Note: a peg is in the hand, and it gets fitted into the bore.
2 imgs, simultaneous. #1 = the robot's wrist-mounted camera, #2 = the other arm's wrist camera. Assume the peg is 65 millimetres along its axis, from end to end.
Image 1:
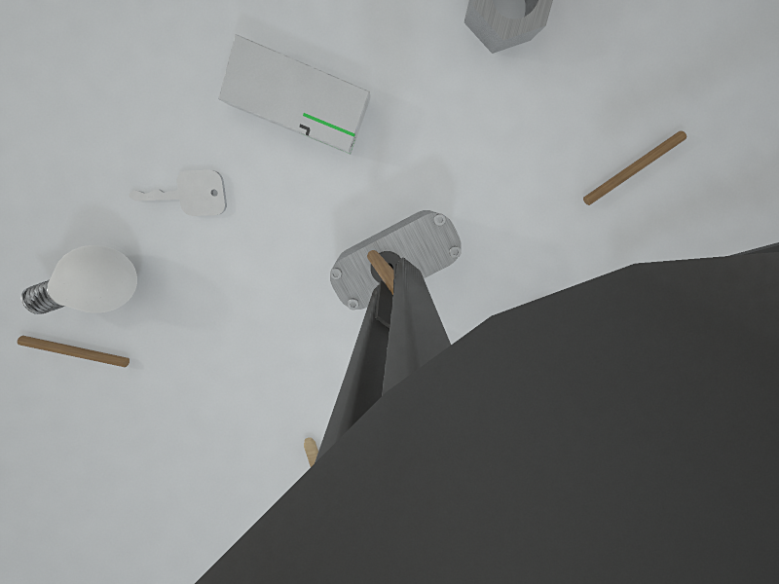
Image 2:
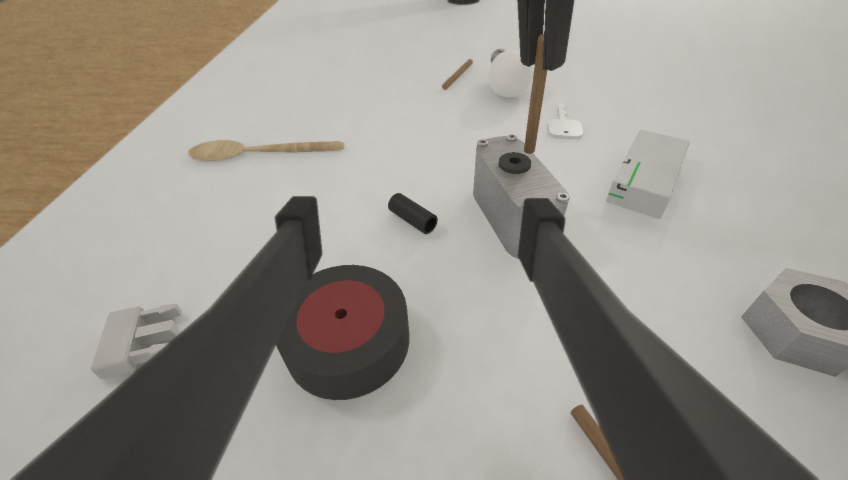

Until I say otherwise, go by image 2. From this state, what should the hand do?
Tilt the peg's tail end 9 degrees farther from the camera, pivoting on its tip. Move the peg 7 mm left and 8 mm closer to the camera. Then slide it straight in.
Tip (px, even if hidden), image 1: (372, 255)
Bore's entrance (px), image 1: (387, 268)
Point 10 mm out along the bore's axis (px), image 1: (387, 272)
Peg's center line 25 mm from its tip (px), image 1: (381, 266)
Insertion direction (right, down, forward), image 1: [-0.03, -0.25, 0.97]
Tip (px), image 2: (529, 150)
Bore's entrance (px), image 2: (515, 160)
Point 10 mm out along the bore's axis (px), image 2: (517, 144)
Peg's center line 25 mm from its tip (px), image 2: (534, 113)
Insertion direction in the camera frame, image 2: [0.03, 0.72, 0.70]
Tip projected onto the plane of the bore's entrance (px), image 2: (528, 154)
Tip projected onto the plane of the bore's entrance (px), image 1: (373, 255)
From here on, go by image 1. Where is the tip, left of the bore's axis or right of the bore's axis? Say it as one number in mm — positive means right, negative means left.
-7
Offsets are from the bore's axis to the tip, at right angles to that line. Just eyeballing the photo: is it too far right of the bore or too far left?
It's too far left.
